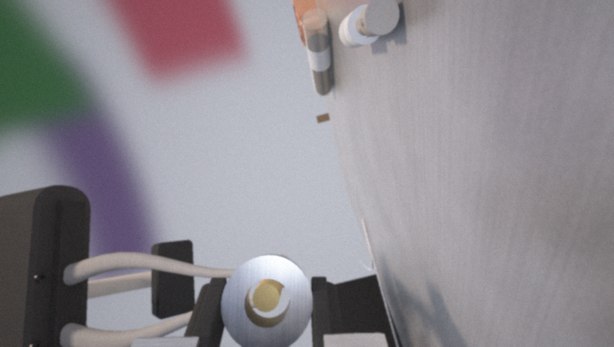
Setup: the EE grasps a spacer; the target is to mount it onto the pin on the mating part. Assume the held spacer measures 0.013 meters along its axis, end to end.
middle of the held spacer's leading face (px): (269, 295)
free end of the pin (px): (266, 297)
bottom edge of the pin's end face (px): (265, 312)
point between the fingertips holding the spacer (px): (269, 290)
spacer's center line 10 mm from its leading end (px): (267, 301)
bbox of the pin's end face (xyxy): [252, 284, 279, 312]
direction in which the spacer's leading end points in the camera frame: [-0.06, 0.22, 0.97]
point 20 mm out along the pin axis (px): (259, 313)
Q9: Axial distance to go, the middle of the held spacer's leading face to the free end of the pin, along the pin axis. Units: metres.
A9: Can't tell exactly from nearly end-on: about 0.0000 to 0.0060 m. A side view would settle it.
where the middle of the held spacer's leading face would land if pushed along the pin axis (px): (270, 294)
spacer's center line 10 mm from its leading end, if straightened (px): (266, 302)
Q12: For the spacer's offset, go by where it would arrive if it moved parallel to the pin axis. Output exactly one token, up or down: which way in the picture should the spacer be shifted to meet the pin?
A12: down
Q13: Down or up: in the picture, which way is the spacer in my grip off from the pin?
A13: up
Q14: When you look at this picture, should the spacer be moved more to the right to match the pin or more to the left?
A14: left
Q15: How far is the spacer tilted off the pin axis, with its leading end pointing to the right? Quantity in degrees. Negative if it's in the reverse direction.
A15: -2
